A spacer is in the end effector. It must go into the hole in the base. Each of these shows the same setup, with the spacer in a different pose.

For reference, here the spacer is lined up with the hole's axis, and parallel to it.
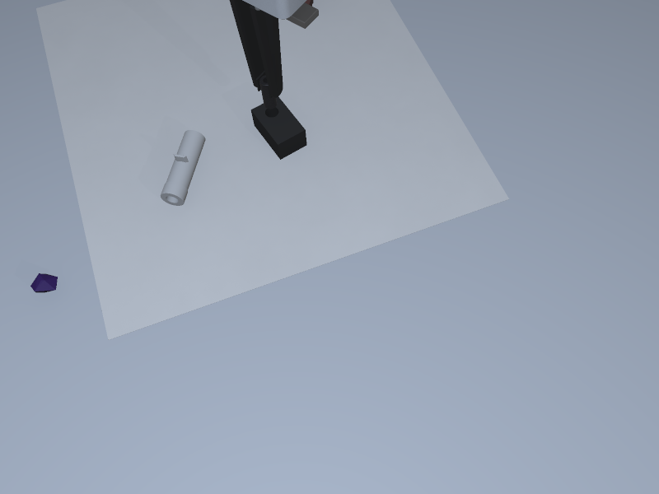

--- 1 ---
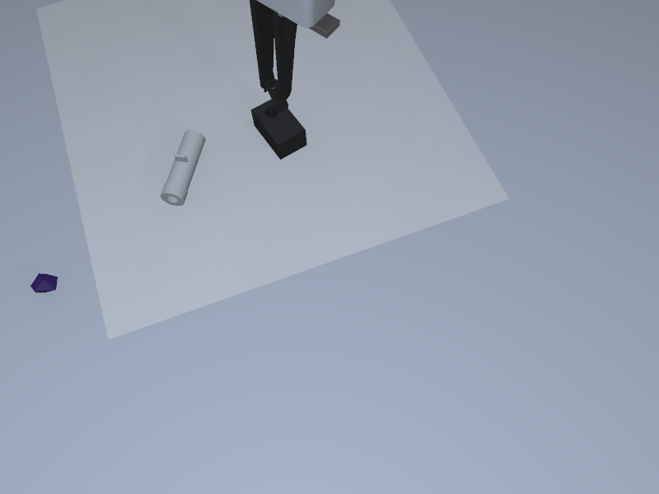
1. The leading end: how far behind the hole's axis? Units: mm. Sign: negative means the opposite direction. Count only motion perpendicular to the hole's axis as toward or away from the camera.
2
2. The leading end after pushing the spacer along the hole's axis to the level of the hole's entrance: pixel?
(282, 108)

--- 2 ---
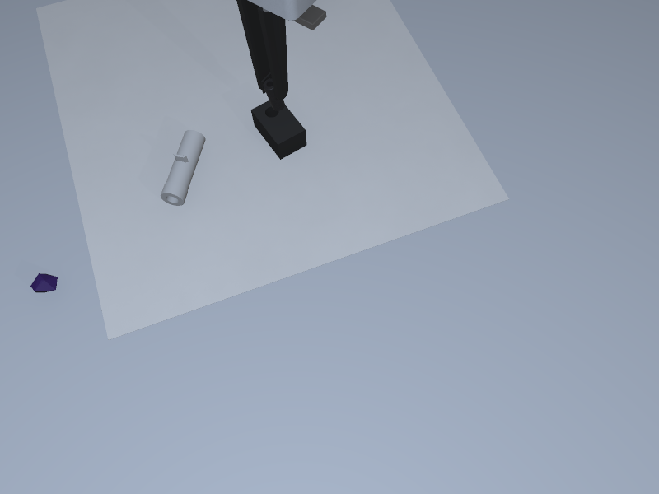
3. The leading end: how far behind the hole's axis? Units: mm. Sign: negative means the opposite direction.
-2
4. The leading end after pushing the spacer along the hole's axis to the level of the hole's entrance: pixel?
(279, 112)

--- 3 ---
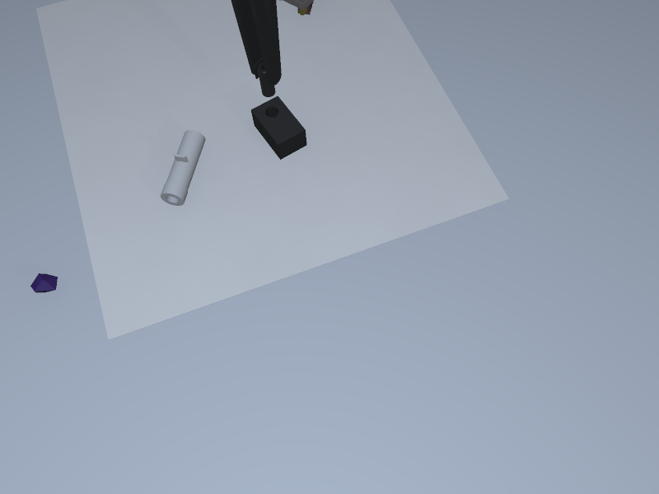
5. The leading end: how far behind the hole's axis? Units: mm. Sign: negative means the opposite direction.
0
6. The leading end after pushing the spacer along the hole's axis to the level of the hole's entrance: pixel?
(272, 111)

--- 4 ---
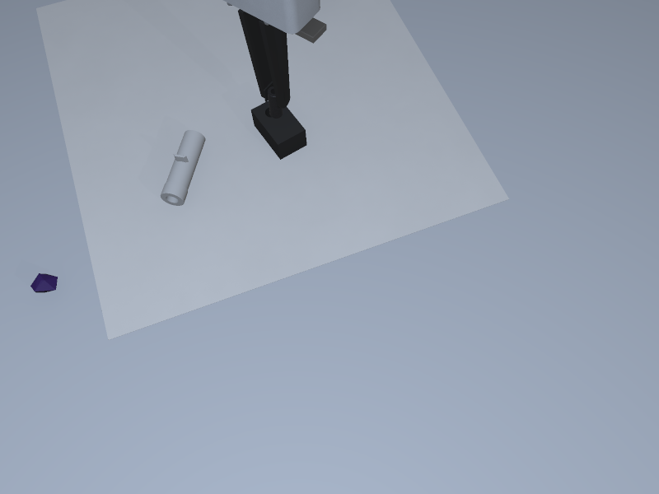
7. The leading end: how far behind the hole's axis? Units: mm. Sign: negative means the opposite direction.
-2
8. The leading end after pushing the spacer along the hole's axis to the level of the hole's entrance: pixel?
(276, 113)

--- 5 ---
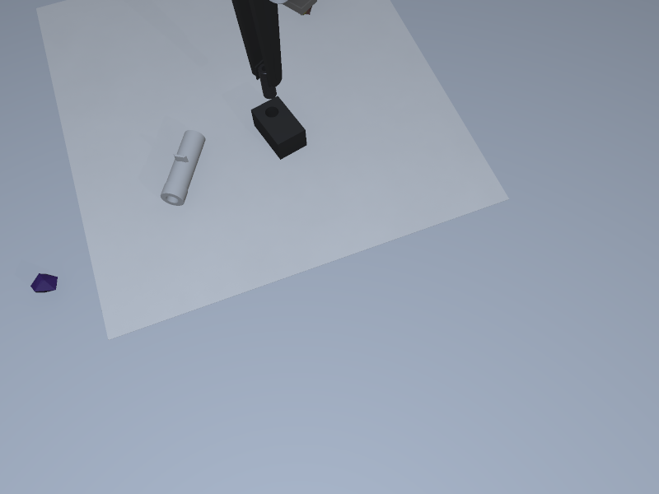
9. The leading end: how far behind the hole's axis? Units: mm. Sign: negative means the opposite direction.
-2
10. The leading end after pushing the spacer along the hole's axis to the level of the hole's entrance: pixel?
(273, 113)
